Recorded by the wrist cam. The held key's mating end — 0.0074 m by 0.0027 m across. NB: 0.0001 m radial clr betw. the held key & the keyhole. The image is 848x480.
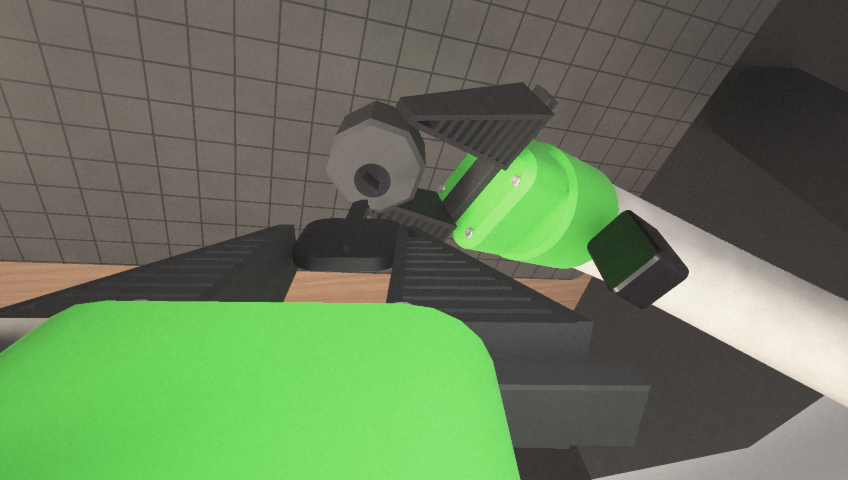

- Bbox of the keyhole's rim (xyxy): [361, 171, 383, 190]
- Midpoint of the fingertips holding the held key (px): (348, 246)
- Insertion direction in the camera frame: [-0.02, -0.50, 0.86]
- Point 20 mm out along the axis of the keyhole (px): (367, 204)
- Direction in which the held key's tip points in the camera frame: [-0.01, -0.39, 0.92]
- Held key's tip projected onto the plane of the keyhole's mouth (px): (367, 192)

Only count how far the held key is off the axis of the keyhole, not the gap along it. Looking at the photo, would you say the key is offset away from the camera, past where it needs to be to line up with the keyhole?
Yes

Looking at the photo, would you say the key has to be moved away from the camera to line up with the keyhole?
No

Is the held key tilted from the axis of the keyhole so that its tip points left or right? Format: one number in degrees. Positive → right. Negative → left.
2

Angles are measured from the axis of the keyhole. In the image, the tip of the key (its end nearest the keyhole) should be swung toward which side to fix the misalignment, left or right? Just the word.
left

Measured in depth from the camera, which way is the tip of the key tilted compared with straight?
Away from the camera

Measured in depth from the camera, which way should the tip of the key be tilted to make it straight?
Toward the camera

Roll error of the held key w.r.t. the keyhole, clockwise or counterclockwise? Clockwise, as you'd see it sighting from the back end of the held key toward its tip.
Counterclockwise

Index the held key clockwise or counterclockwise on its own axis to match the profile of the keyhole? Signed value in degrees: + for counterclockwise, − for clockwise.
-41
